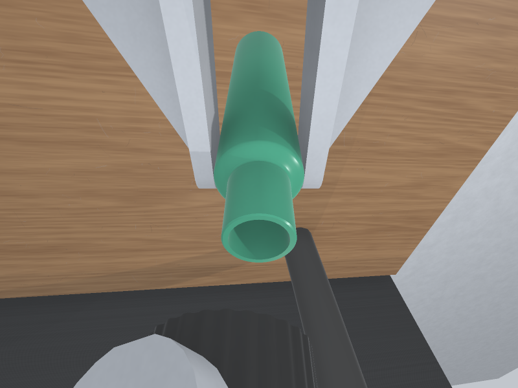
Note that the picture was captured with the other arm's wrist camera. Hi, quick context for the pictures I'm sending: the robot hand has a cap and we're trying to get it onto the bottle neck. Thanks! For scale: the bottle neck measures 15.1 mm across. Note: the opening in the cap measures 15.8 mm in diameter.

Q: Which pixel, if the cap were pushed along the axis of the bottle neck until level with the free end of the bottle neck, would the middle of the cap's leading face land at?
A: (238, 226)

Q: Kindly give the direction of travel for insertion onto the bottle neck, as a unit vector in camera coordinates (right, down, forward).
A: [0.00, -0.67, 0.74]

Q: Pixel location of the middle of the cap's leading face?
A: (230, 352)

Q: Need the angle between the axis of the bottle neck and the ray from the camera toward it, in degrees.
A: 51

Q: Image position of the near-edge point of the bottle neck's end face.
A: (260, 214)

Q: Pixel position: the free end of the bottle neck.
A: (259, 241)

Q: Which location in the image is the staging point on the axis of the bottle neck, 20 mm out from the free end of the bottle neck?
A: (259, 345)

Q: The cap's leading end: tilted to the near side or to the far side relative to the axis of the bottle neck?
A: Far side

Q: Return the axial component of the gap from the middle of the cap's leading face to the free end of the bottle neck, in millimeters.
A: 22.6

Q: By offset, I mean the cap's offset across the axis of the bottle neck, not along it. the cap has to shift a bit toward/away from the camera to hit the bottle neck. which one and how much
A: away, 4.2 mm

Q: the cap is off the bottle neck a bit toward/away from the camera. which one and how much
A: toward, 4.2 mm

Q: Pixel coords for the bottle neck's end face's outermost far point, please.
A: (257, 263)

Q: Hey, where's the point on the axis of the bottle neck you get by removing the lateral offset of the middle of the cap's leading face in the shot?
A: (259, 364)

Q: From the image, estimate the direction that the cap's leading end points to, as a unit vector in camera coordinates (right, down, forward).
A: [0.00, -0.64, 0.77]

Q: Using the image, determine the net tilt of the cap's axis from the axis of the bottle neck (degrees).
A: 3
